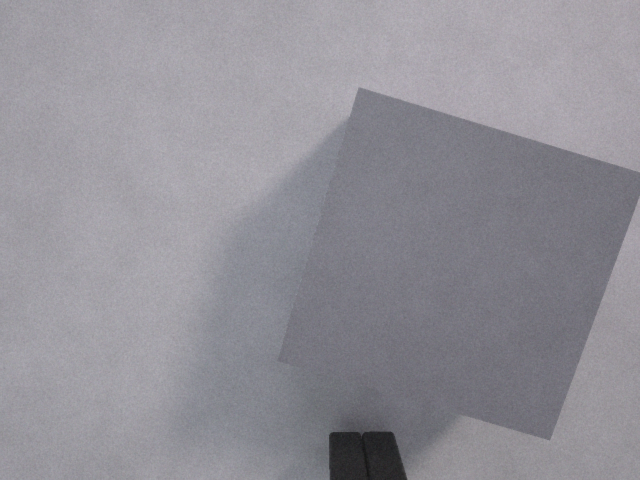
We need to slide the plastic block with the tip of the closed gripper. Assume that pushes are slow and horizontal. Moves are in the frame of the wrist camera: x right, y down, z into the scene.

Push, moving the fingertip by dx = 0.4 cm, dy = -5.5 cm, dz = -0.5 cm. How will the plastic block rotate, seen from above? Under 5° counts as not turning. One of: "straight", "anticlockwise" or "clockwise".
clockwise
